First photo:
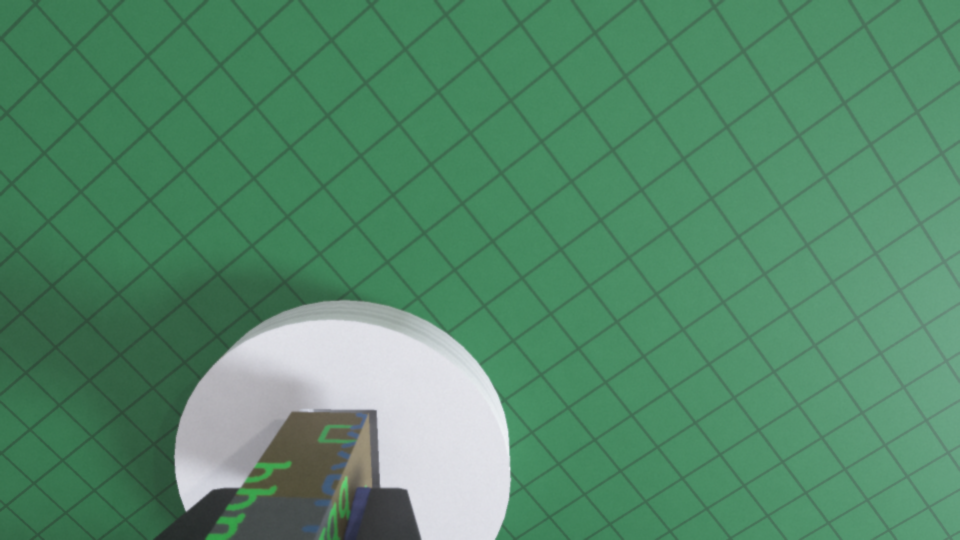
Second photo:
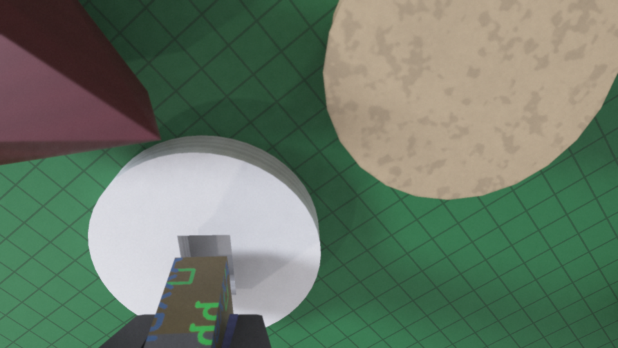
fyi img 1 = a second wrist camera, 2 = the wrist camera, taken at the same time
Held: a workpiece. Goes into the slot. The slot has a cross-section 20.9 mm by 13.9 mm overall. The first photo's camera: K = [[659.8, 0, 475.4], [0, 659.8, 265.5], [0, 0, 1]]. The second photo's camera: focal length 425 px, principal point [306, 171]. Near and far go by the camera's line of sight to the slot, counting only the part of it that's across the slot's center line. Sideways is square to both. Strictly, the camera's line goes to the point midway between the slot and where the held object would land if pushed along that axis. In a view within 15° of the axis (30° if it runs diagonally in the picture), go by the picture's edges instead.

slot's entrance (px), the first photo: [341, 461]
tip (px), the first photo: [333, 464]
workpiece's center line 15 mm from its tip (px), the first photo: [308, 519]
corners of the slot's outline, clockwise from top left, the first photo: [299, 408], [376, 409], [381, 511], [307, 510]
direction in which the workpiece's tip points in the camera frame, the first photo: [0.05, -0.26, 0.96]
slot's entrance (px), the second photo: [207, 266]
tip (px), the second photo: [205, 286]
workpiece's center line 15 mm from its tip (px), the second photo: [195, 331]
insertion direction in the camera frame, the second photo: [-0.02, -0.46, 0.89]
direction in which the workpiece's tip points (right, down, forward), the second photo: [-0.05, -0.47, 0.88]
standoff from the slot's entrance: 5 mm
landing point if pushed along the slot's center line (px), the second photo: [209, 273]
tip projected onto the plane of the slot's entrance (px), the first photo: [340, 449]
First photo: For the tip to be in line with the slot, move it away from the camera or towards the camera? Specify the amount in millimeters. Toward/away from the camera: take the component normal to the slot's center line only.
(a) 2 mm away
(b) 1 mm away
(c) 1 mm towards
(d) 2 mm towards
a
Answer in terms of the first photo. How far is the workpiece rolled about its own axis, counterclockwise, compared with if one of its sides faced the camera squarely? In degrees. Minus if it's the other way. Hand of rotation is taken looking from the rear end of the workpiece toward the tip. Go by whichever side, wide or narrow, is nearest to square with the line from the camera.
+25.1
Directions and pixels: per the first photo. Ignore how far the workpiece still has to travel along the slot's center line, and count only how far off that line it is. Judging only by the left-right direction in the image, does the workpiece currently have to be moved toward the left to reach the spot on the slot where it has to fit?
No
